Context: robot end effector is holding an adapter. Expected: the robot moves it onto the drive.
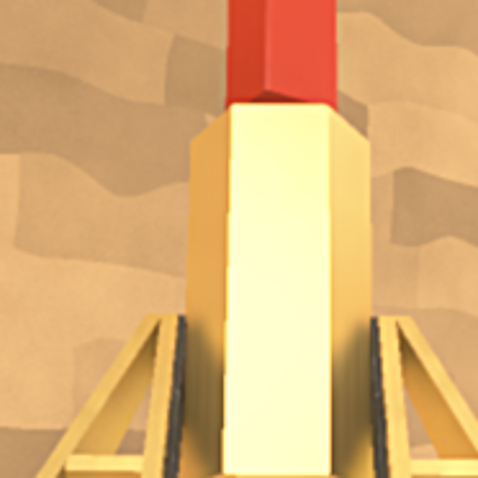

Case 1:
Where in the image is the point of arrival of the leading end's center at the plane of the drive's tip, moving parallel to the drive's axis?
[280, 101]
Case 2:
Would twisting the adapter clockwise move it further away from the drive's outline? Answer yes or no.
No
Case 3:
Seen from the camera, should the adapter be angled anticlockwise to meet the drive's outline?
No
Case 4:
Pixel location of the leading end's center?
[280, 139]
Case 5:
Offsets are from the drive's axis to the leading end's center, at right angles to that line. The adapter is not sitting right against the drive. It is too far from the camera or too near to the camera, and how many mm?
Too near to the camera, by 4 mm.
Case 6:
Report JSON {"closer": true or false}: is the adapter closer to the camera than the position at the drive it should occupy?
{"closer": true}
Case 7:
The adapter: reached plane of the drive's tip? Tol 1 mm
No
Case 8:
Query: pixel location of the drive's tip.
[280, 117]
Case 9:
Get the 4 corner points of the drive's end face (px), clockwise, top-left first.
[222, 123], [265, 88], [340, 111], [294, 143]
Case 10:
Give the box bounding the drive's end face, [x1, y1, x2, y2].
[222, 88, 340, 143]
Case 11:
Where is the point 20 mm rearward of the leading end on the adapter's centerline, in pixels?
[278, 316]
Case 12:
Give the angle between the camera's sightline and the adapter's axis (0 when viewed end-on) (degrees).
64°
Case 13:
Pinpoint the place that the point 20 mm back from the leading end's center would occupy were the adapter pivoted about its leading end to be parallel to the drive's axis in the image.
[278, 316]
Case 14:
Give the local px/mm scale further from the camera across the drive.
4.1
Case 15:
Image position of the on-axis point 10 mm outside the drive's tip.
[279, 200]
